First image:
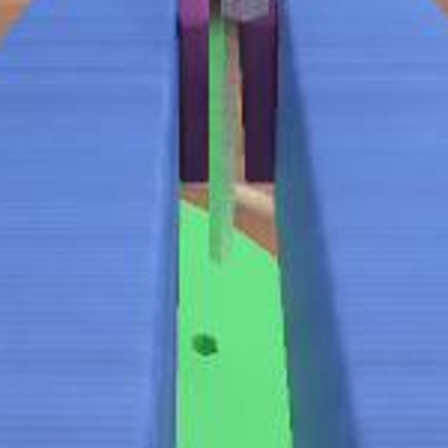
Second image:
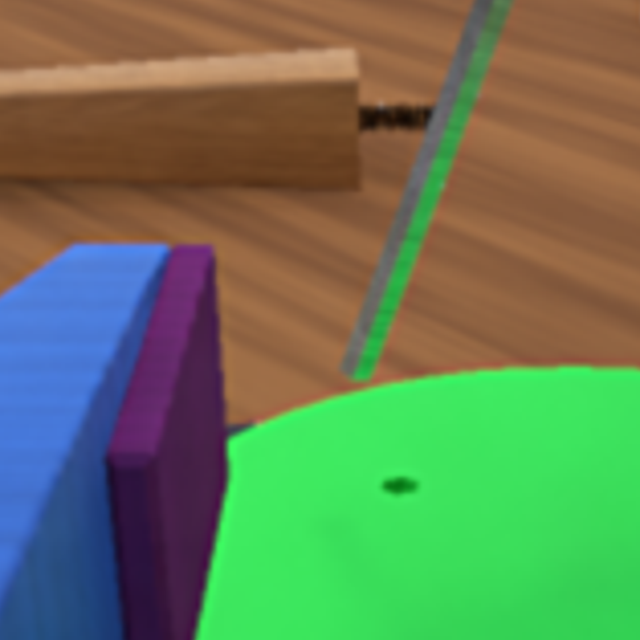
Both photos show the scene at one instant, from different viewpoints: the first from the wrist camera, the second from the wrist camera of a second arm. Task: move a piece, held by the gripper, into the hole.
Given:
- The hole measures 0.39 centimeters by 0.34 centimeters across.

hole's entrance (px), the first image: [204, 344]
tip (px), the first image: [220, 255]
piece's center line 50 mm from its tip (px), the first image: [223, 3]
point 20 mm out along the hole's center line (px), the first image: [239, 237]
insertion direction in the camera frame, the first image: [-0.20, 0.82, 0.53]
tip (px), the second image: [355, 373]
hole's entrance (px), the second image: [400, 485]
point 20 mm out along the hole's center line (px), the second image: [399, 284]
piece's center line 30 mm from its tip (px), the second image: [465, 76]
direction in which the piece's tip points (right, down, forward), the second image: [-0.32, 0.81, 0.49]
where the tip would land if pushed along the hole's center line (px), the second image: [356, 494]
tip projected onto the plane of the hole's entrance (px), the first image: [200, 318]

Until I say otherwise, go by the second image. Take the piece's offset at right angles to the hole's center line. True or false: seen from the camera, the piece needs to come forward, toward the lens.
False

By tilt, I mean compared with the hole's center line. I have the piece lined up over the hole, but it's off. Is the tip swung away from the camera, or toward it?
Away from the camera.

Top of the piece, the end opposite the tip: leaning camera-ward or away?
Camera-ward

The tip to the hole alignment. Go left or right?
right

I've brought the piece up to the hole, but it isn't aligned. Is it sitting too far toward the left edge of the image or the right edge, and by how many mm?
The left edge, 4.0 mm

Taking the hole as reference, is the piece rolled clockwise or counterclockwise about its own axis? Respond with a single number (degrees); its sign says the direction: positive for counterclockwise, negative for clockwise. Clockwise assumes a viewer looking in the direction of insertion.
1

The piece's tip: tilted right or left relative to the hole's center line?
left

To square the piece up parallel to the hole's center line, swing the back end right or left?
left

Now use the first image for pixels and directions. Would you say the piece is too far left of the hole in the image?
Yes

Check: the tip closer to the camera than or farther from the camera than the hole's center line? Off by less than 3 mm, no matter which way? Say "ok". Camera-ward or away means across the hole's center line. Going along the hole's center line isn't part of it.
farther
